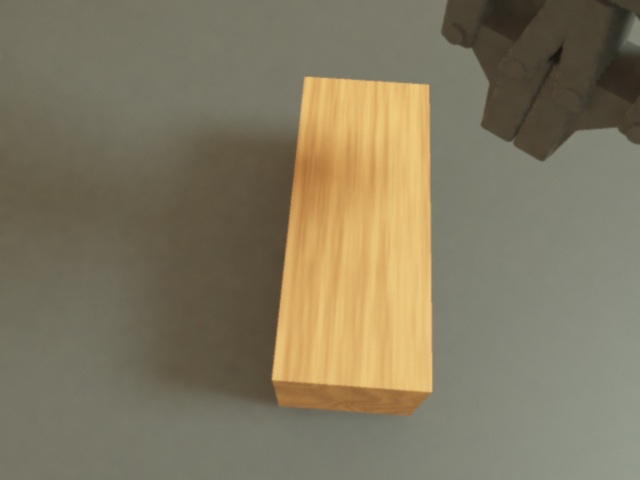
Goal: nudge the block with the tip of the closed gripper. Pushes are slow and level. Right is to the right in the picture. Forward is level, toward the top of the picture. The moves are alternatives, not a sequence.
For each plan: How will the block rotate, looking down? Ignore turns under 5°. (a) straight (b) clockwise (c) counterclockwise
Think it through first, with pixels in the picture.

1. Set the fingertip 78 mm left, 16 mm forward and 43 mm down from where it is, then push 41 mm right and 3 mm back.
Center of mass: (355, 241)
Path: (237, 162) to (363, 170)
Looking along the push, its line passes 20 mm left of the center of mass.
Pushing on the left turns it clockwise.
Answer: b

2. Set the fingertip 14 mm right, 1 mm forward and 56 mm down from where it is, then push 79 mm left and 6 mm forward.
Center of mass: (355, 241)
Path: (513, 221) to (278, 205)
Looking along the push, its line passes 12 mm right of the center of mass.
Pushing on the right turns it counterclockwise.
Answer: c
